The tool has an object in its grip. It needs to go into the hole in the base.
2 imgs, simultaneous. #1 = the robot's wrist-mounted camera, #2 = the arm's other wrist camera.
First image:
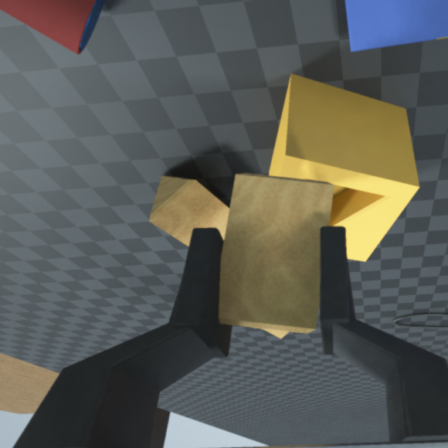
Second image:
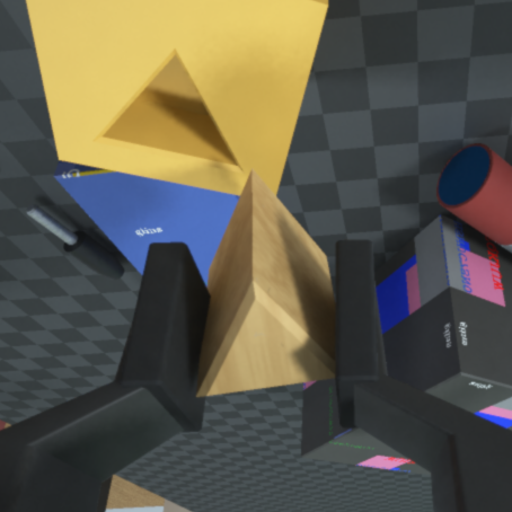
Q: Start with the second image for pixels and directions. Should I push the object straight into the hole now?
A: No. Tilt the object's tail end 21° farther from the camera, pivoting on its tip. Roll it 18° clockwise, as seen from its tail end. Move the object 20.1 mm left and 13.6 mm closer to the camera. Then guide it straight in.
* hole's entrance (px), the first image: [341, 204]
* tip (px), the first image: [289, 187]
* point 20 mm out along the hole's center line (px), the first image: [343, 254]
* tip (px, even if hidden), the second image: [263, 230]
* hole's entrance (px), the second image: [172, 126]
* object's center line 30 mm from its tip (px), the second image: [266, 321]
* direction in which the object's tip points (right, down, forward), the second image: [-0.17, -0.63, 0.75]
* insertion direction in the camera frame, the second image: [-0.04, -0.86, 0.50]
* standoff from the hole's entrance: 10.0 mm
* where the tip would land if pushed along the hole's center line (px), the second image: [266, 195]
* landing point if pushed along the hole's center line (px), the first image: [291, 161]

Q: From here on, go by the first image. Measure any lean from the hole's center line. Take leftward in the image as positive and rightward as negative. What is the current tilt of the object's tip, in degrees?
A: -7°

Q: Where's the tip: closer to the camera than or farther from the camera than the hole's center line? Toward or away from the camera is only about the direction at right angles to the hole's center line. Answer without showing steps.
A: closer
